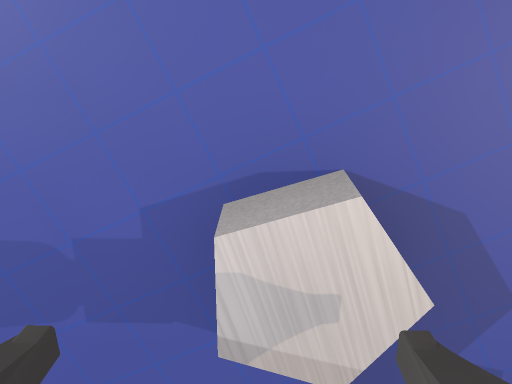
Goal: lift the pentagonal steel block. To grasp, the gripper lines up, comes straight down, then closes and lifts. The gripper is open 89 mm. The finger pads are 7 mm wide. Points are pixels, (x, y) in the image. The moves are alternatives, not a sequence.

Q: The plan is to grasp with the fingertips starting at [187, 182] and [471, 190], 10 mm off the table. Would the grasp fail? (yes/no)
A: yes

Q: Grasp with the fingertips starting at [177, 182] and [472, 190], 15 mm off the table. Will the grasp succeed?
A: No.

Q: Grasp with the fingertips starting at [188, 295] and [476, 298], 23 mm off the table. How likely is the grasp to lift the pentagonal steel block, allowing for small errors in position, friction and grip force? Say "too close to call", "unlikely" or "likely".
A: likely

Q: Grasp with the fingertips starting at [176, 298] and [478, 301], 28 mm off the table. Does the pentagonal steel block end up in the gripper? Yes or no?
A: No

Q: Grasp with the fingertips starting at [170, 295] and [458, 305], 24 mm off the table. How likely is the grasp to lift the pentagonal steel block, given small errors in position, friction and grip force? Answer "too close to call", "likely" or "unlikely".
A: too close to call
